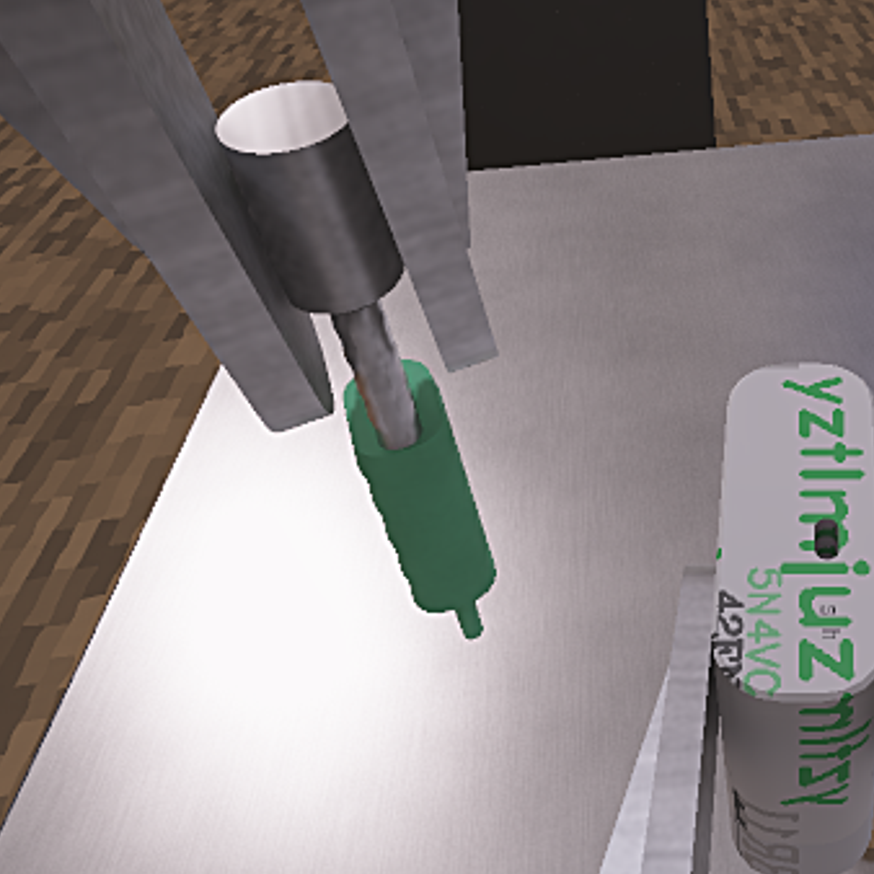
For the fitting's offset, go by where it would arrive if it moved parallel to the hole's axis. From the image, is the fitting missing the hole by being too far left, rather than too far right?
Yes
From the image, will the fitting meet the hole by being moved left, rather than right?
No
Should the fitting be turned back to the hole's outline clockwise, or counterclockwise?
clockwise
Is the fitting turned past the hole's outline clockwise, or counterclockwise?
counterclockwise
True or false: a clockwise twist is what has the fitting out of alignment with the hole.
False
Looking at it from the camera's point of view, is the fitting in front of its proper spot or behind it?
front
